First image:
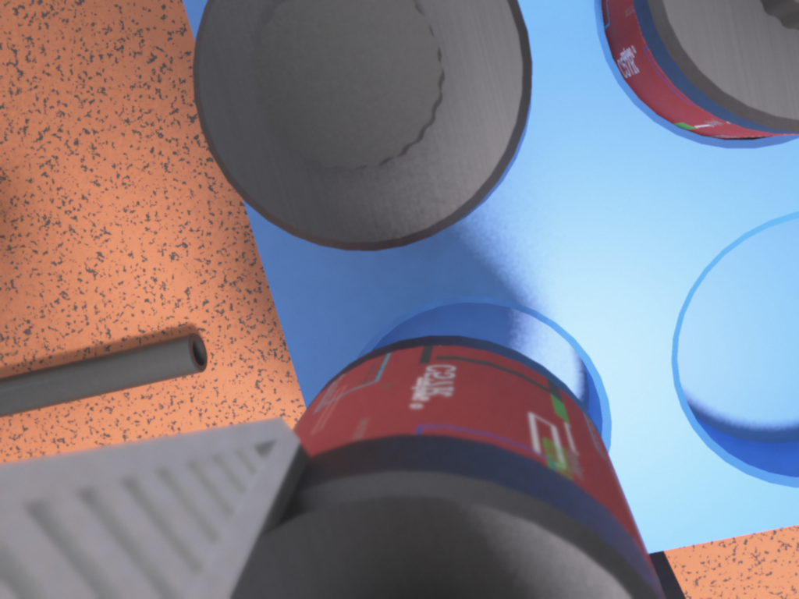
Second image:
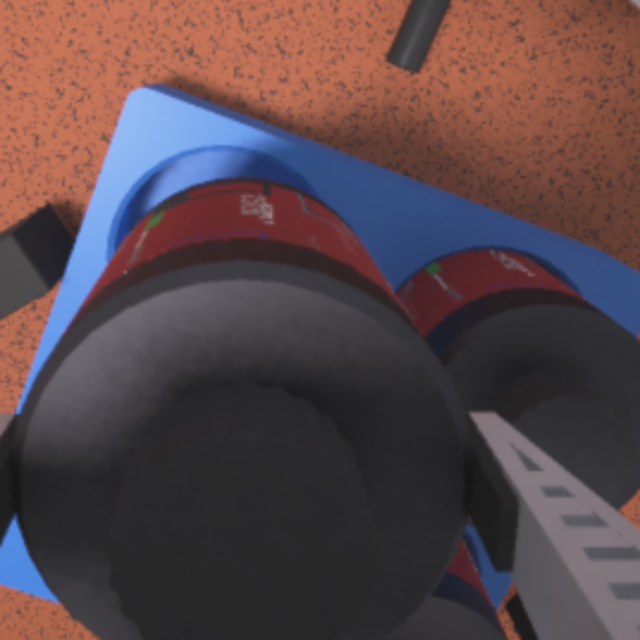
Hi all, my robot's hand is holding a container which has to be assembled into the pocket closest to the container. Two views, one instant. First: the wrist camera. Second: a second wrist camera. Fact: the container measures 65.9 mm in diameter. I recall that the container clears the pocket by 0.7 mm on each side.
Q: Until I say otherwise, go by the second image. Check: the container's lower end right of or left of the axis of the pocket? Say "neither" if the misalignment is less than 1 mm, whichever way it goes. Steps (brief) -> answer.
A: Leading end at (241, 308), pocket at (222, 259)
Gap along the axis ≈ 43.3 mm
Pushed straight in, it lands at (241, 252)
Its miss has a component of 19.0 px right
Scale that way ≈ 3.25 px/mm
Offset = 19.0 / 3.25 = 5.8 mm
Final answer: Right

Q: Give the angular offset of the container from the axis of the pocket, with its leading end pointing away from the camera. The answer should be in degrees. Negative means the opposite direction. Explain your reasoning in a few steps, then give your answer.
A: Leading end at (241, 308)
50 mm back along its center line: (242, 425)
If it were straight, that would be at (241, 429)
The difference has a component of 4.3 px closer to the camera
At about 5.55 px/mm, that's 4.3 / 5.55 = 0.8 mm
Its back end leans asin(0.8 / 50) = 1° that way, so its leading end points farther from the camera
Final answer: 1

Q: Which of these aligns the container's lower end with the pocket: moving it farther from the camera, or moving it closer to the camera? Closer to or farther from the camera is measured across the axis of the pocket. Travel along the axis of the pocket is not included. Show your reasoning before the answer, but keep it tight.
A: The second image: leading end at (241, 308), pocket at (222, 259)
The first image: leading end at (446, 488), pocket at (472, 430)
Let g be the gap along the axis, d the offset away from the second image's camera, and s the offset to the right in the second image
s ≈ 5.9 mm
In the second image it looks 11.4 mm out along the axis: 0.32 g + 0.95 d - 0.04 s = 11.4
In the first image it looks 11.9 mm out along the axis: 0.35 g - 0.51 d - 0.78 s = 11.9
Solving: g = 43.6 mm, d = -2.4 mm
Final answer: Farther
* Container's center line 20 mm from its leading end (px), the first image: (441, 537)
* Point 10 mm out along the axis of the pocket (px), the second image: (221, 270)
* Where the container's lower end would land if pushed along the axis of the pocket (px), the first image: (453, 416)

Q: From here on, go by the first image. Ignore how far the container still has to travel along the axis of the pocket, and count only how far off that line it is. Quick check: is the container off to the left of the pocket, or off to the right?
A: It's off to the left.

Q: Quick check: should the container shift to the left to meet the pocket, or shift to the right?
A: It should shift to the right.
